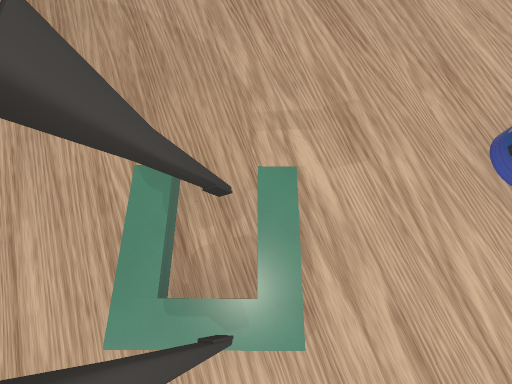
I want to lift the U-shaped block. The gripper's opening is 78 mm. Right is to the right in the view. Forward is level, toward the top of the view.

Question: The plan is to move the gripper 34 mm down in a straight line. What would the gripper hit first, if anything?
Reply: The U-shaped block
